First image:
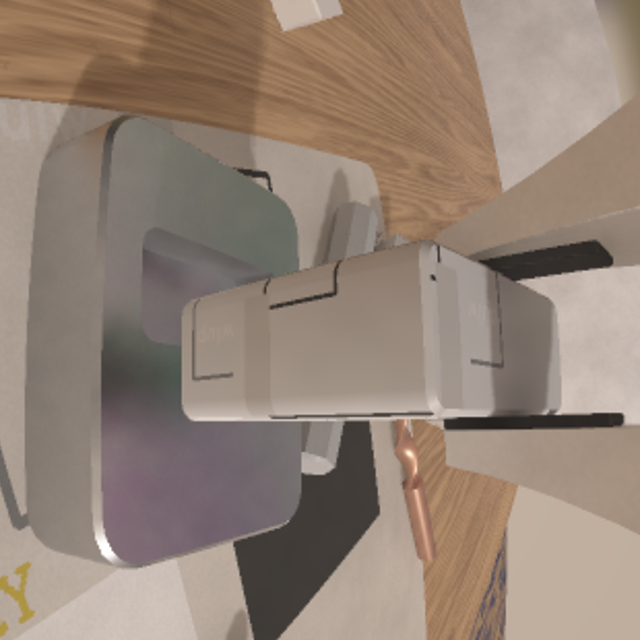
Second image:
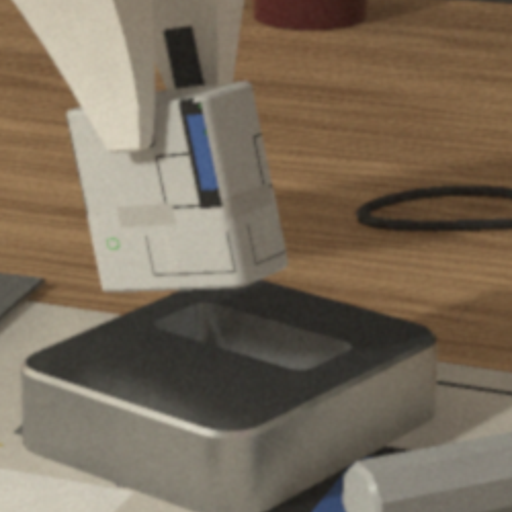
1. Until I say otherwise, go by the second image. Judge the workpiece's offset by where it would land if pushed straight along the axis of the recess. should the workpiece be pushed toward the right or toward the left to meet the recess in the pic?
toward the right

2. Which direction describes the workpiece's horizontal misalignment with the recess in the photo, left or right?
Left

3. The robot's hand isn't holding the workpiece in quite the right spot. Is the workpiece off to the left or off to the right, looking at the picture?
It's off to the left.

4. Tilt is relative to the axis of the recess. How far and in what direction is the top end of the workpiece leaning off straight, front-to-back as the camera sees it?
9.6° away from the camera

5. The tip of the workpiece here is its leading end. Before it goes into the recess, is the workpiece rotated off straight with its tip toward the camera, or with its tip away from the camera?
It's rotated with its tip toward the camera.

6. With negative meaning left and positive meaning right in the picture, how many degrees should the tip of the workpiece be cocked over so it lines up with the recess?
-11.5°

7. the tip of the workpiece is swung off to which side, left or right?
right

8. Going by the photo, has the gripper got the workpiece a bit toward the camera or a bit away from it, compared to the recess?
A bit toward the camera, 7.8 mm.

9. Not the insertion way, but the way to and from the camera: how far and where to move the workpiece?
7.8 mm farther from the camera

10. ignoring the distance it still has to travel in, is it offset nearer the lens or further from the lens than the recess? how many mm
nearer the lens, 7.8 mm
